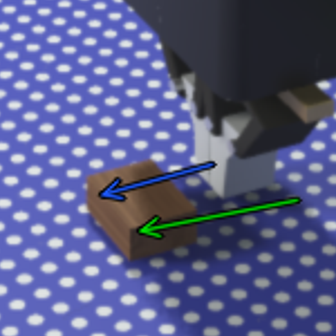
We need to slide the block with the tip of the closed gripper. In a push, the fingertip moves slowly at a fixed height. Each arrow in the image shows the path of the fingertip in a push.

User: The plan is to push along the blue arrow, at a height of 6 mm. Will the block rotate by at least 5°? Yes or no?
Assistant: Yes

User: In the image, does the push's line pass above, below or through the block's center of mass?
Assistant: Above it

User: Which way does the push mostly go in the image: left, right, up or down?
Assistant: left

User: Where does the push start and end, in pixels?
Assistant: From (212, 164) to (103, 194)
